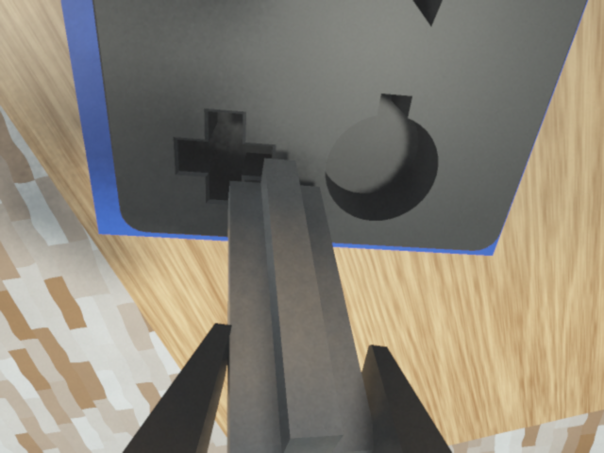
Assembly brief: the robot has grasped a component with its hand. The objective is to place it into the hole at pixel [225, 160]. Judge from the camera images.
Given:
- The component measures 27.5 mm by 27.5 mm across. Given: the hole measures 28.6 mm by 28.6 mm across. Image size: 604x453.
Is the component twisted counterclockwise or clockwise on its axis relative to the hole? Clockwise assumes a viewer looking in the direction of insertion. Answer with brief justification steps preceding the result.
Across its tip, its midline runs from [229, 192] to [316, 197]
Matched to the hole, that would run from [228, 194] to [317, 195]
So it's rolled about 4° clockwise
Final answer: clockwise
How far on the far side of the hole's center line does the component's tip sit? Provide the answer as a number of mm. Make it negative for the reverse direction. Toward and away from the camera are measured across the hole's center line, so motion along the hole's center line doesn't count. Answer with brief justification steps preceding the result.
Tip at [273, 195], hole at [225, 160]
Gap along the axis ≈ 4.4 mm
Pushed straight in, it lands at [274, 189]
Its miss has a component of 20.4 px away from the camera
Scale that way ≈ 2.95 px/mm
Offset = 20.4 / 2.95 = 6.9 mm
Final answer: +6.9
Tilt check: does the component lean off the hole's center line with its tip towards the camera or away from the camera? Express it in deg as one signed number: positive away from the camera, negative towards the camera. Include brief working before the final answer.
Tip at [273, 195]
50 mm back along its center line: [289, 339]
If it were straight, that would be at [270, 297]
The difference has a component of 46.2 px away from the camera
At about 3.53 px/mm, that's 46.2 / 3.53 = 13.1 mm
Its tail end leans asin(13.1 / 50) = 15° that way, so its tip points towards the camera
Final answer: -15
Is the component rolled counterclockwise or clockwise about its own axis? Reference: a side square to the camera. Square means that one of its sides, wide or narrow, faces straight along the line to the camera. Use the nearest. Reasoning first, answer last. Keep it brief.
Across its tip, its midline runs from [229, 192] to [316, 197]
Square to the camera, that would run from [229, 199] to [317, 190]
So it's rolled about 12° clockwise
Final answer: clockwise
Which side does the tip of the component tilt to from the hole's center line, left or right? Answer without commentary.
left
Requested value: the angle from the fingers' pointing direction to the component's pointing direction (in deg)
26
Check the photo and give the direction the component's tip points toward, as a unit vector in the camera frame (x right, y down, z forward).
[-0.12, -0.72, 0.69]
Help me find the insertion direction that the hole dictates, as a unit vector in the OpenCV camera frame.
[-0.04, -0.49, 0.87]
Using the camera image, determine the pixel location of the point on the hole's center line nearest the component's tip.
[223, 165]
